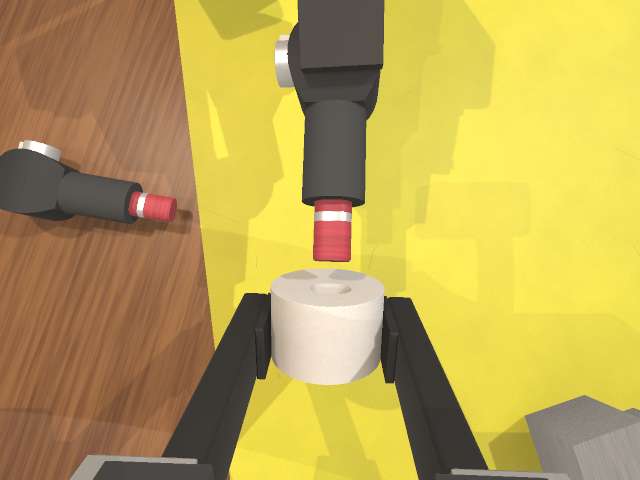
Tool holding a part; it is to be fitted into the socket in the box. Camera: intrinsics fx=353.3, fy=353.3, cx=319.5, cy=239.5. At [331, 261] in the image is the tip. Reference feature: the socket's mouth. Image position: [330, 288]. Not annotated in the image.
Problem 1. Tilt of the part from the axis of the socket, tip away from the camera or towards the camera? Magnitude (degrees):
Towards, 19 degrees

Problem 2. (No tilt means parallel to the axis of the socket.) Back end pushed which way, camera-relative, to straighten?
Toward the camera.

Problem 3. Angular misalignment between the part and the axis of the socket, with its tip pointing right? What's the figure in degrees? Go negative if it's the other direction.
0

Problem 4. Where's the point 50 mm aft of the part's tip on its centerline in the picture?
[336, 94]

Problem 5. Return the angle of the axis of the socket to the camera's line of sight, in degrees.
70 degrees

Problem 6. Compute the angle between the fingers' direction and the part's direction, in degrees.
19 degrees

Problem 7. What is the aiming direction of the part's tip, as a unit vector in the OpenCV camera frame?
[-0.03, 0.99, -0.12]

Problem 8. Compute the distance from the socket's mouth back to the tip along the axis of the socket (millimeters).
8.3 mm

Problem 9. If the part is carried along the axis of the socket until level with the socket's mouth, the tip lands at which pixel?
[330, 288]

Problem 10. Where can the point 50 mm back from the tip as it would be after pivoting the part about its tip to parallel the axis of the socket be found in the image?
[336, 70]

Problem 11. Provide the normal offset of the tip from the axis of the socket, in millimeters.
0.2 mm
